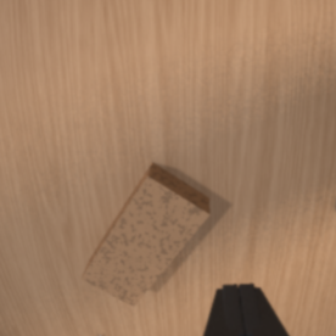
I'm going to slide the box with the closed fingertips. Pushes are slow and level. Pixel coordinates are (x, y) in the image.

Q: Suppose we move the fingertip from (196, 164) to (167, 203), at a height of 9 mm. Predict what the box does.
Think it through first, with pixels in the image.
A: In the image, it goes mostly down.
The center of mass is at (141, 240). Projected to the push's height, it's at (142, 236).
The push's line passes through the center of mass.
Pushing down, through the center of mass, slides it with almost no turn.
Answer: It slides along with almost no turn.
